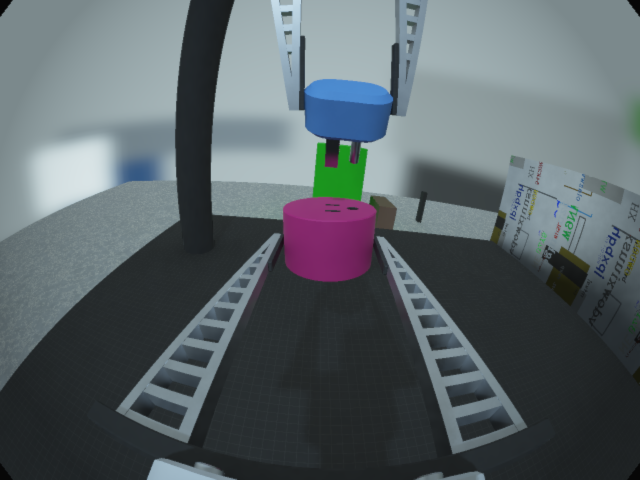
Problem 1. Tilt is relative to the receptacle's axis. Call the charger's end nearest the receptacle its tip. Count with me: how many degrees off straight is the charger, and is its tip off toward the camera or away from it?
32 degrees, away from the camera.

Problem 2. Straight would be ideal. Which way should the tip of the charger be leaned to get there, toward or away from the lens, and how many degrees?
Toward the lens, 32°

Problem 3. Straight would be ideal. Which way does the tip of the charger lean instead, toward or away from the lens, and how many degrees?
Away from the lens, 32°

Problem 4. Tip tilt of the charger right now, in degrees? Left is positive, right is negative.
+4°
